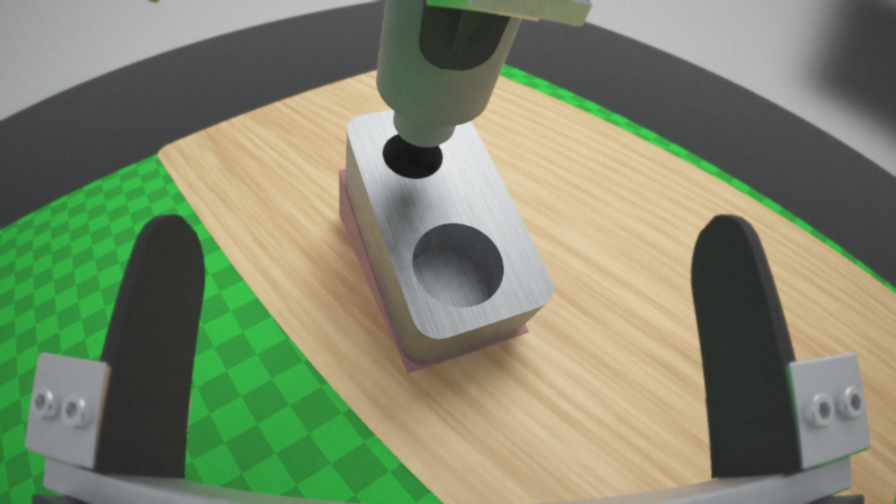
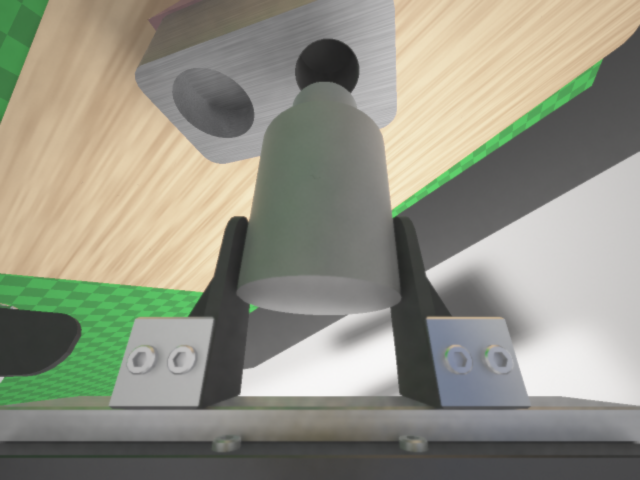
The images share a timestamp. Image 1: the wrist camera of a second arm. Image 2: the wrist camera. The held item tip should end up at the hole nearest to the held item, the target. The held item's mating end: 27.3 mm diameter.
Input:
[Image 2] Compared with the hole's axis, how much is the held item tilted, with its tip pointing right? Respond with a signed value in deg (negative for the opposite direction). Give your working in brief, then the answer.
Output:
Tip at (324, 112)
50 mm back along its center line: (321, 213)
If it were straight, that would be at (325, 213)
The difference has a component of 4.5 px left
At about 2.99 px/mm, that's 4.5 / 2.99 = 1.5 mm
Its tail end leans asin(1.5 / 50) = 2° that way, so its tip points right
Final answer: 2
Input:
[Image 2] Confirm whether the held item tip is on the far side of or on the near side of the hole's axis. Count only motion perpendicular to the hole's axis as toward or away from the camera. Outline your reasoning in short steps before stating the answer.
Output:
Image 2: tip at (324, 112), hole at (327, 75)
Image 1: tip at (423, 123), hole at (412, 154)
Let g be the gap along the axis, d the offset away from image 2's camera, and s the offset to the right in image 2
s ≈ -1.4 mm
In image 2 it looks 13.1 mm out along the axis: 0.52 g + 0.86 d + 0.01 s = 13.1
In image 1 it looks 1.8 mm across the axis (right is positive): 0.97 d - 0.24 s = 1.8
Solving: g = 22.7 mm, d = 1.5 mm
Final answer: Far side
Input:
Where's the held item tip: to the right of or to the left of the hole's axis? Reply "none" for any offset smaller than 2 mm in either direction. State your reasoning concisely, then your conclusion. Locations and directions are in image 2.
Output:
Tip at (324, 112), hole at (327, 75)
Gap along the axis ≈ 23.0 mm
Pushed straight in, it lands at (324, 78)
Its miss has a component of 3.1 px left
Scale that way ≈ 2.19 px/mm
Offset = 3.1 / 2.19 = 1.4 mm
Final answer: none
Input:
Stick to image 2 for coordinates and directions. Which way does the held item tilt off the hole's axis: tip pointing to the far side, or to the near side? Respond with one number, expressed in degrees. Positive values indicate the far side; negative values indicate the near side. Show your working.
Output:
If it were straight, the held item would be seen about 37° from end-on
It's seen about 38° from end-on
Its tail end leans 38 - 37 = 1° to the far side, so its tip points to the near side
Final answer: -1
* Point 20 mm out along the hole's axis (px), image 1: (419, 125)
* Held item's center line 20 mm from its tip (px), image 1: (431, 91)
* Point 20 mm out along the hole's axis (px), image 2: (327, 104)
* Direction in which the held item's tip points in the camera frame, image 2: [0.03, -0.90, 0.44]
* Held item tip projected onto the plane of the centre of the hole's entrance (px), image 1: (416, 156)
